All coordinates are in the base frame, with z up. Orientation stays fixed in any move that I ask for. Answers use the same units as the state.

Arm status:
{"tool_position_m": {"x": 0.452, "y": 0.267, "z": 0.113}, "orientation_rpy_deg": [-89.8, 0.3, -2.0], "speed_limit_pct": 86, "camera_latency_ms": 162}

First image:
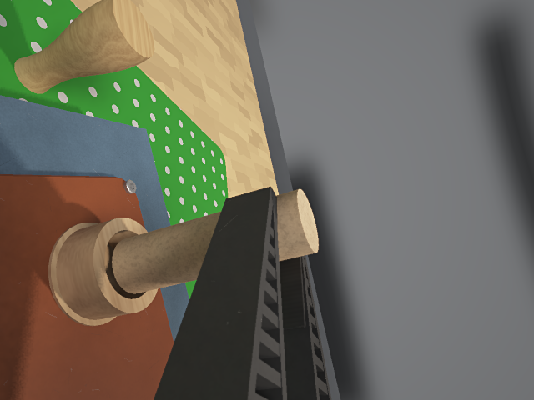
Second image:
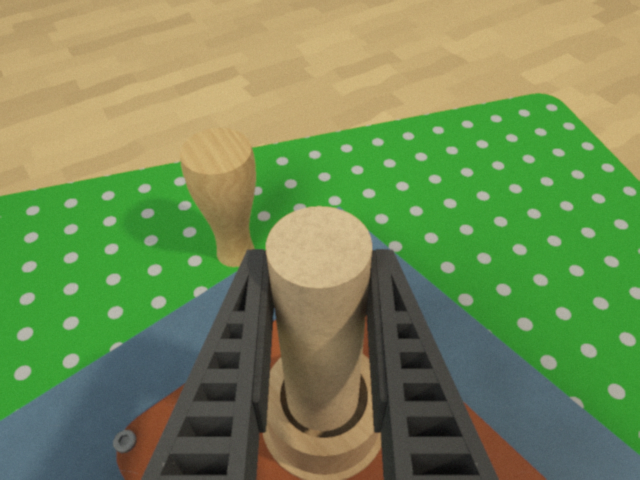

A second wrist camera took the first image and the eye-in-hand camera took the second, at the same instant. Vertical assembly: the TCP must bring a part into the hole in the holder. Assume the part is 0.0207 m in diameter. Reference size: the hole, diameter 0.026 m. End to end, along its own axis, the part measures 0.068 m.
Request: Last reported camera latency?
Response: 162 ms
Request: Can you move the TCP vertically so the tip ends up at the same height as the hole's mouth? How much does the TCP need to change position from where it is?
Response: {"x": 0.000, "y": 0.000, "z": -0.002}
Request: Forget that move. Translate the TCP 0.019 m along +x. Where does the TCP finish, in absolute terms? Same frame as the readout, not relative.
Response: {"x": 0.471, "y": 0.267, "z": 0.113}
